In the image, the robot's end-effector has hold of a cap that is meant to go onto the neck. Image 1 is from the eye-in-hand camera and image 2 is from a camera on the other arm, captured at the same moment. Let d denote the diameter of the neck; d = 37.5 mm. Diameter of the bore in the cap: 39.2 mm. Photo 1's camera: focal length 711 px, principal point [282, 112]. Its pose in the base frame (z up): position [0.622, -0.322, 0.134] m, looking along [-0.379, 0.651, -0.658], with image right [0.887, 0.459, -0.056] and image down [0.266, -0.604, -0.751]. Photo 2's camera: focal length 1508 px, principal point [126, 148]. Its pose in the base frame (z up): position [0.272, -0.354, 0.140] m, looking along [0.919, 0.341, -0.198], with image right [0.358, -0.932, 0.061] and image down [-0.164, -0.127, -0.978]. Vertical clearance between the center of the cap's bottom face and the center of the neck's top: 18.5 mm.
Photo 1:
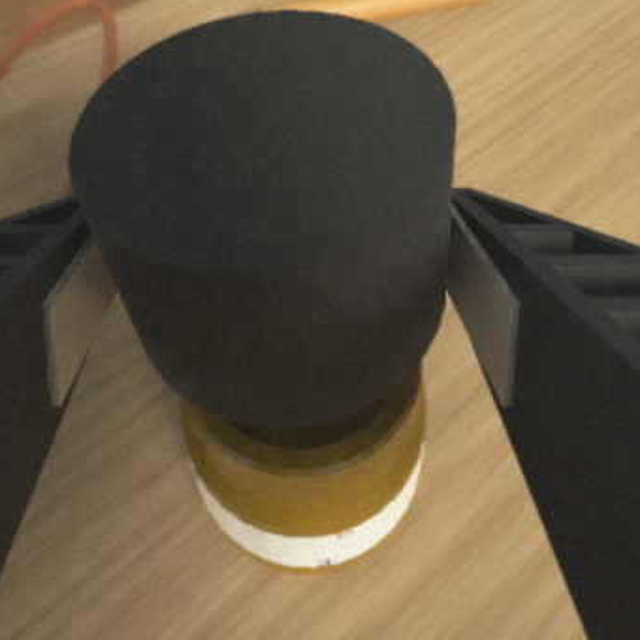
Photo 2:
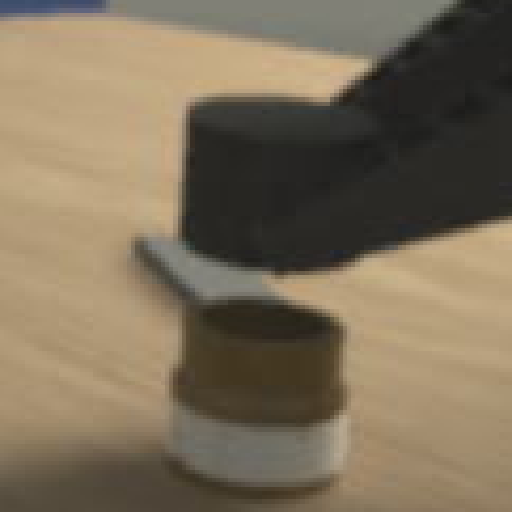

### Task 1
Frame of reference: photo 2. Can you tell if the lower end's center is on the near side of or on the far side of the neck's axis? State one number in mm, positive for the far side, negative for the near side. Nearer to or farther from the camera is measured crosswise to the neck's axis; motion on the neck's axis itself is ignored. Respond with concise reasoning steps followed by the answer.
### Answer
Photo 2: lower end at [270, 243], neck at [263, 320]
Photo 1: lower end at [288, 276], neck at [299, 348]
Let g be the gap along the axis, d the offset away from photo 2's camera, and s the offset to the right in photo 2
s ≈ 0.1 mm
In photo 2 it looks 17.4 mm out along the axis: 0.95 g + 0.3 d = 17.4
In photo 1 it looks -0.8 mm across the axis (right is positive): 0.96 d - 0.27 s = -0.8
Solving: g = 18.6 mm, d = -0.8 mm
Answer: -0.8

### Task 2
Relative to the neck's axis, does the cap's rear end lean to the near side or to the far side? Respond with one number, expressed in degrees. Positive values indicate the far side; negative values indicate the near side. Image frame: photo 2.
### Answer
-3
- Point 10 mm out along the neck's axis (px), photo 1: [296, 311]
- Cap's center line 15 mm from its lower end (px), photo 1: [275, 202]
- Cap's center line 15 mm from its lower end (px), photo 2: [276, 179]
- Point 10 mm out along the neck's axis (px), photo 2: [267, 278]
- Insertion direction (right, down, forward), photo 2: [-0.06, 0.98, 0.20]
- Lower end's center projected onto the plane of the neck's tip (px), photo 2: [264, 321]
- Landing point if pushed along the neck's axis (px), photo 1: [294, 348]

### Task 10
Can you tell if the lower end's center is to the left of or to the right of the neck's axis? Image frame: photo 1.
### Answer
Left
